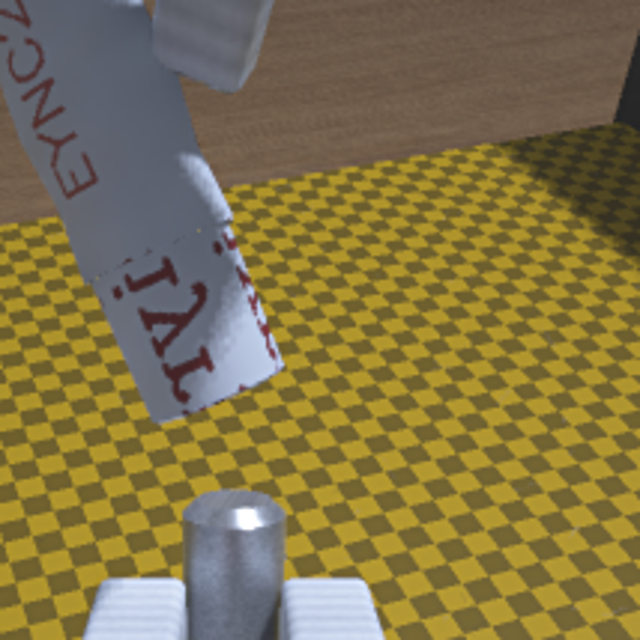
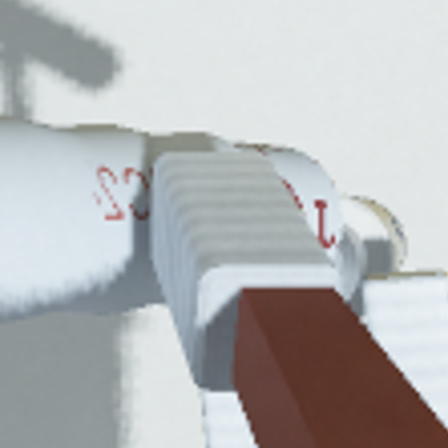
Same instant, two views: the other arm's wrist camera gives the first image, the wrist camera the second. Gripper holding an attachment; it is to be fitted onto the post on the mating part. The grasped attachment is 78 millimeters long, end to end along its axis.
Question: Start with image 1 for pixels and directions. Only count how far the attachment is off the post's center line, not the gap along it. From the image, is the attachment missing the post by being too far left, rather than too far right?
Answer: Yes
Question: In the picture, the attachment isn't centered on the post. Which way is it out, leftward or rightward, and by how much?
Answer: Leftward, 2 mm
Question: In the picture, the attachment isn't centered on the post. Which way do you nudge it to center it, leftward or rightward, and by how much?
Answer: Rightward, 2 mm
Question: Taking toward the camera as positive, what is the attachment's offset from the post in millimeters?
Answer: -5 mm
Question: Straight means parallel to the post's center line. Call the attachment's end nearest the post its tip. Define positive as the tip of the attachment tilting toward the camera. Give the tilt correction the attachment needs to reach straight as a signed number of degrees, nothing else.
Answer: -3
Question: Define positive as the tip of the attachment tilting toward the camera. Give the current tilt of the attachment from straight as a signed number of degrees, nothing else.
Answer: 3
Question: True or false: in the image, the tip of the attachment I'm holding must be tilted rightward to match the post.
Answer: False
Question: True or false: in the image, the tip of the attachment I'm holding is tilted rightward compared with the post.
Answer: True
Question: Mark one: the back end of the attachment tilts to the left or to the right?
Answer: left
